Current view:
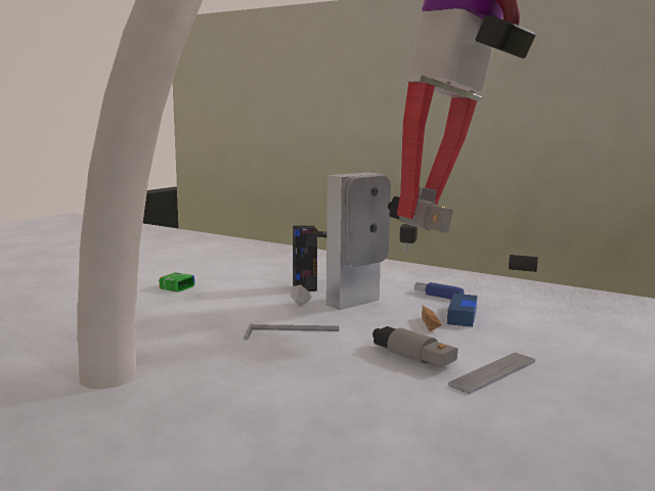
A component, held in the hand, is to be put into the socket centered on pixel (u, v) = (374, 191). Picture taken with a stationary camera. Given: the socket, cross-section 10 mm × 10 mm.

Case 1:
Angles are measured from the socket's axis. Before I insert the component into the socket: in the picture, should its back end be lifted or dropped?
Lifted

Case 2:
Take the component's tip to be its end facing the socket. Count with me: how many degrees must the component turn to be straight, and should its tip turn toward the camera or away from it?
2 degrees, toward the camera.

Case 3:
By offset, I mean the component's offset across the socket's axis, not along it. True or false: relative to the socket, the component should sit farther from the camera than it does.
False

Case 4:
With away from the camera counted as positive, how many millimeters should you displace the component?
-14.4 mm

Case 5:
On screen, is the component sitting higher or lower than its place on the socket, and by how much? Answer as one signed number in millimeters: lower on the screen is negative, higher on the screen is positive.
-11.6 mm

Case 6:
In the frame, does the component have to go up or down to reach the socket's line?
It has to go up in the frame.

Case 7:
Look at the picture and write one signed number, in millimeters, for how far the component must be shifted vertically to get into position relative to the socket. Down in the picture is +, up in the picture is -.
-11.6 mm
